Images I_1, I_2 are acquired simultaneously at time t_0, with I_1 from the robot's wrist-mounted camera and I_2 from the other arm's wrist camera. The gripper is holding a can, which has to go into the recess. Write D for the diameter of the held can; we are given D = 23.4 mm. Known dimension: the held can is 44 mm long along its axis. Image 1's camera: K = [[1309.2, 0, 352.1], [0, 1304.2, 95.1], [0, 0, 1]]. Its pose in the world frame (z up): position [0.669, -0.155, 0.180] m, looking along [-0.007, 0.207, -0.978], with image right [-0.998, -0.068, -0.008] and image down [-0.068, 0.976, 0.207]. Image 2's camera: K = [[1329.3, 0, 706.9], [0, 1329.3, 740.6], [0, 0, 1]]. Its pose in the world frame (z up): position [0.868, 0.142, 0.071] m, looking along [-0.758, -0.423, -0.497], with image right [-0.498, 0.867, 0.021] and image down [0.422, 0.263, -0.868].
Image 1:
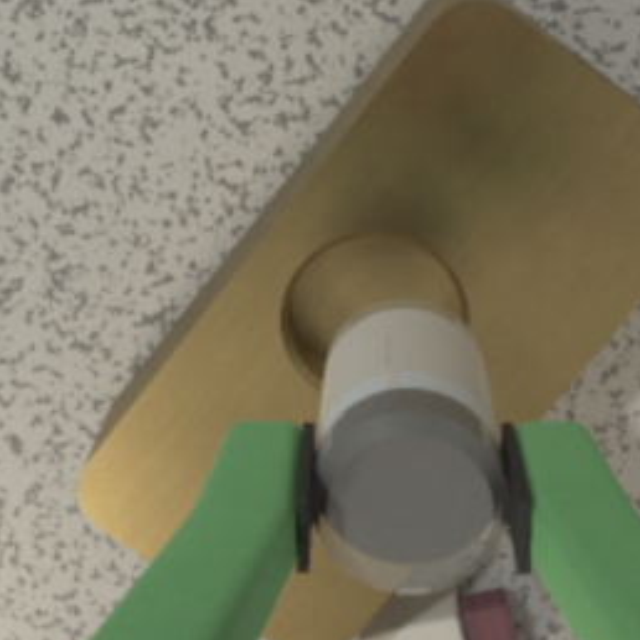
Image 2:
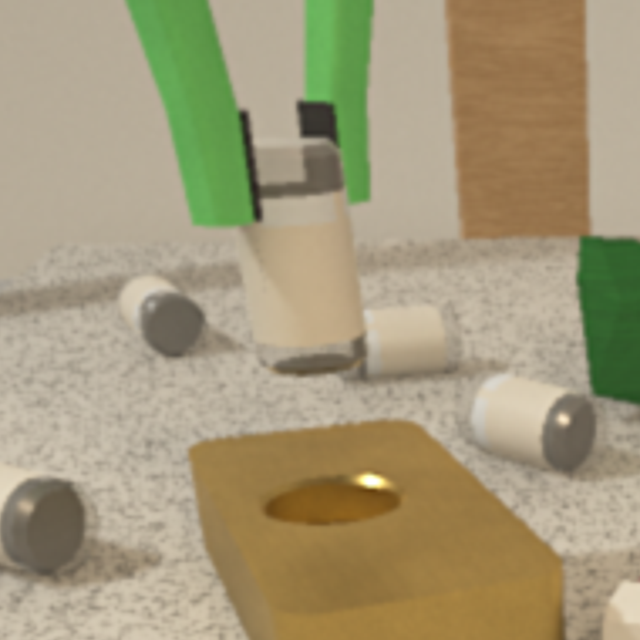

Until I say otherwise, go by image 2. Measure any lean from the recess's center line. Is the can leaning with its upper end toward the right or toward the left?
Its upper end is leaning toward the left.
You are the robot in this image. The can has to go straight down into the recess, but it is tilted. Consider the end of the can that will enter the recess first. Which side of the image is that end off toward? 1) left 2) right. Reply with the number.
2
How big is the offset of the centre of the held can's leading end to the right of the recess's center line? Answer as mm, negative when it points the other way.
-0.1
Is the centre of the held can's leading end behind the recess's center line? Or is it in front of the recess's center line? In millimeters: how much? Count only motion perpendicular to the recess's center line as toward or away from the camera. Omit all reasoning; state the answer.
behind, 5.7 mm
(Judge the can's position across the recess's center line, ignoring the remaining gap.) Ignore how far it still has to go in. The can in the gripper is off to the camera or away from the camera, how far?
Away from the camera, 5.7 mm.
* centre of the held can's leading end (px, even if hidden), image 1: (404, 368)
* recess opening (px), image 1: (374, 321)
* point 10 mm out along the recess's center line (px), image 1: (375, 344)
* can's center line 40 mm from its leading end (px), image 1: (409, 495)
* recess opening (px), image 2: (332, 499)
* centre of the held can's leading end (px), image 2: (315, 364)
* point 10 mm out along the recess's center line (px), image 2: (327, 455)
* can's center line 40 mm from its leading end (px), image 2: (283, 165)
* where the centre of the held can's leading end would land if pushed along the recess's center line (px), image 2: (331, 490)
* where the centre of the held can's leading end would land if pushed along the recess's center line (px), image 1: (399, 300)
